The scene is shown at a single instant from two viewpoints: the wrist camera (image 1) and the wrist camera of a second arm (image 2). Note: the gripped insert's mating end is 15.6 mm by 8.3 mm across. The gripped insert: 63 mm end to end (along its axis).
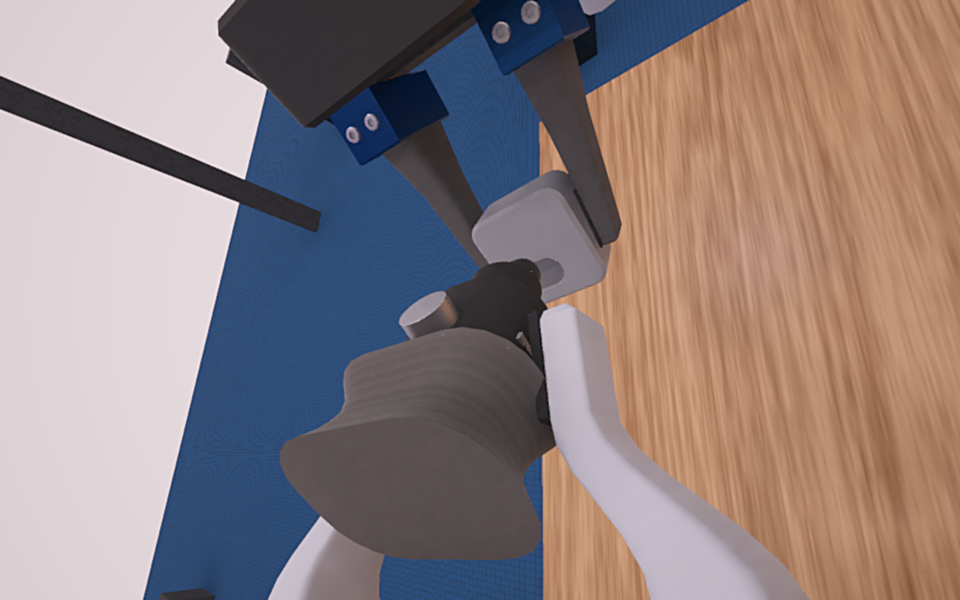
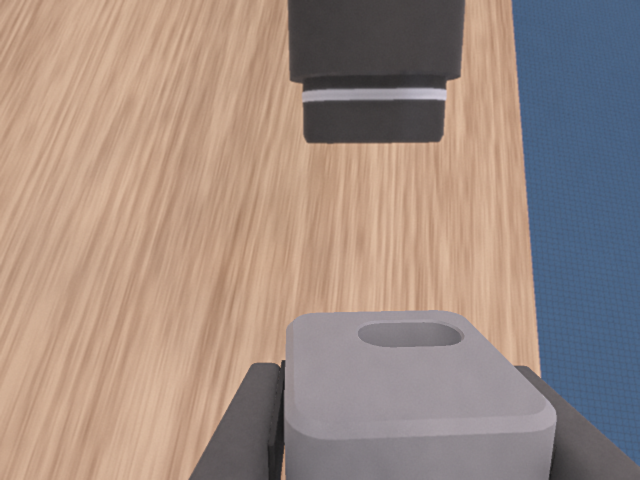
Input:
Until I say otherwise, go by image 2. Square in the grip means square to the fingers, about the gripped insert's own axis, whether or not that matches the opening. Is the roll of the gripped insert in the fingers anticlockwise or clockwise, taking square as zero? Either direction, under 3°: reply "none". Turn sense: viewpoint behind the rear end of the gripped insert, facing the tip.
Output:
Clockwise

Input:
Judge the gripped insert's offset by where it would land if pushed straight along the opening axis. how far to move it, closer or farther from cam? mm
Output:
farther, 18 mm

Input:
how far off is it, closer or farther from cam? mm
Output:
closer, 18 mm

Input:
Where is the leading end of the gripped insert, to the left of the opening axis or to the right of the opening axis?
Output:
Left

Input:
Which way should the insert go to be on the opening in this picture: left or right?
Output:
right

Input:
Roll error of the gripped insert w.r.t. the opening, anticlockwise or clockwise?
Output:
Clockwise

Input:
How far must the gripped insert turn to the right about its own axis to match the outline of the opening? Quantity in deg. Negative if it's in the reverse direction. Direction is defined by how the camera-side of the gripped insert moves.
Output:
+5.0

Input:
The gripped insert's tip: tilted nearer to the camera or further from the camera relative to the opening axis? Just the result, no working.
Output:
Further
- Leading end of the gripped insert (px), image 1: (511, 277)
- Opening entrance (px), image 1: (538, 276)
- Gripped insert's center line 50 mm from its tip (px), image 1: (434, 430)
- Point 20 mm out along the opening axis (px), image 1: (523, 313)
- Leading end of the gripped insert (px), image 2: (372, 142)
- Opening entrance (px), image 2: (409, 332)
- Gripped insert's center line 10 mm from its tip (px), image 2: (374, 47)
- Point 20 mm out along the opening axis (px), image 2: (415, 212)
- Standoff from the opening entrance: 31 mm
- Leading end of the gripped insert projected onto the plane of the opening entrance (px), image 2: (365, 387)
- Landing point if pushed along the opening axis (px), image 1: (537, 222)
